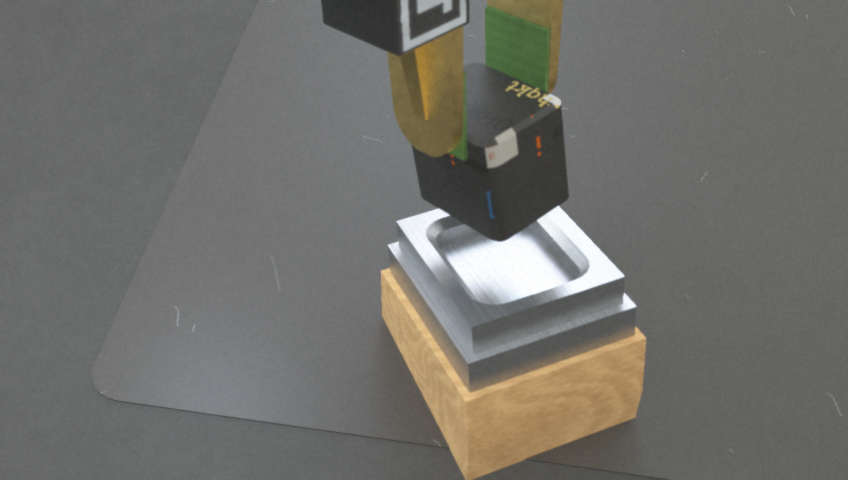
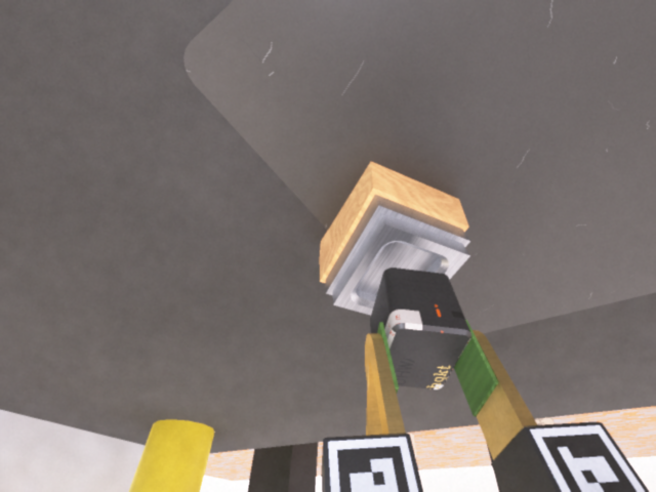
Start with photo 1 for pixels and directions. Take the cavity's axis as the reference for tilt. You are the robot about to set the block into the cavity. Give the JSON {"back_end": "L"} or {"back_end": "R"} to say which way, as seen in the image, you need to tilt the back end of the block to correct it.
{"back_end": "R"}
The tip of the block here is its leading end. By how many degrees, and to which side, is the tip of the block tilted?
5° to the right
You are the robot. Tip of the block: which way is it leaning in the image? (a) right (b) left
a
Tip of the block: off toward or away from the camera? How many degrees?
Away, 2°
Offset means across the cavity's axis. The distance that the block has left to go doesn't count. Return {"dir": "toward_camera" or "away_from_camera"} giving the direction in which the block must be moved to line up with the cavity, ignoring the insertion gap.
{"dir": "toward_camera"}
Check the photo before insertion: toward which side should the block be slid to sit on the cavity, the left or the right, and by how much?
The right, 2.1 mm
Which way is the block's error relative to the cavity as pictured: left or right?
Left
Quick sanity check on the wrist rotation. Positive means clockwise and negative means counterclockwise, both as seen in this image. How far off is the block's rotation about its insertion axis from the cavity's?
-17°
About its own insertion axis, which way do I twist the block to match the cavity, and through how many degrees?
Clockwise, through 17 degrees.
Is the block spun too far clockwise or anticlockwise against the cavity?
anticlockwise
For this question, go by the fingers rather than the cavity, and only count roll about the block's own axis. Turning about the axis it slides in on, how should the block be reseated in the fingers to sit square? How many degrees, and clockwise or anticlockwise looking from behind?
5 degrees anticlockwise
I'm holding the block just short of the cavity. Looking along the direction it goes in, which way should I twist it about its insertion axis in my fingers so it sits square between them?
Counterclockwise
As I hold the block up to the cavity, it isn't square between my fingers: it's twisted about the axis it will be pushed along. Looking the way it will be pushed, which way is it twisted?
Clockwise
